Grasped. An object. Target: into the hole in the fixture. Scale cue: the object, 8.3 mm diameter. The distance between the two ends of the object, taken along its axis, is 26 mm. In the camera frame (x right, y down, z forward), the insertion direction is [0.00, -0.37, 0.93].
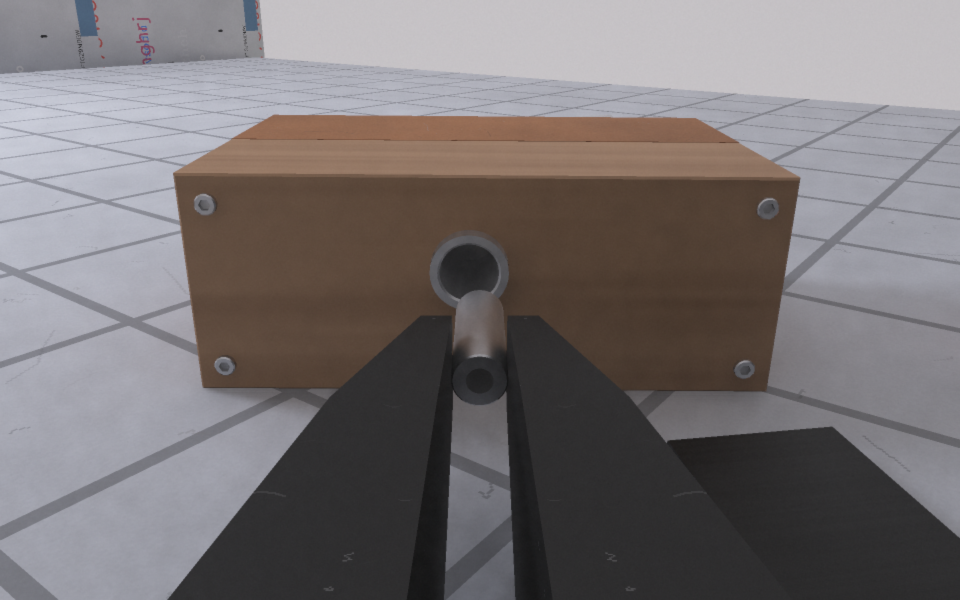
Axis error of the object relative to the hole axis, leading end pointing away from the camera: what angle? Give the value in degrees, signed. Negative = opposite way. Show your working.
If it were straight, the object would be seen about 22° from end-on
It's seen about 22° from end-on
Its tail end leans 22 - 22 = 0°
=> 0

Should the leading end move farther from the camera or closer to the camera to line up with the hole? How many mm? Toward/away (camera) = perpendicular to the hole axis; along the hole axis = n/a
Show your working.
Leading end at (479,312), hole at (469,273)
Gap along the axis ≈ 8.5 mm
Pushed straight in, it lands at (479,294)
Its miss has a component of 21.0 px farther from the camera
Scale that way ≈ 5.1 px/mm
Offset = 21.0 / 5.1 = 4.1 mm
=> 4.1 mm closer
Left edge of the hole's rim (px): (439,273)
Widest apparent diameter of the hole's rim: 60 px
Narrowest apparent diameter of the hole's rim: 56 px
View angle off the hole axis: 19°
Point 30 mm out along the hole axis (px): (466,340)
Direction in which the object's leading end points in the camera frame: [0.00, -0.37, 0.93]
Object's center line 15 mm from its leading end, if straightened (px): (479,348)
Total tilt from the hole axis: 0°
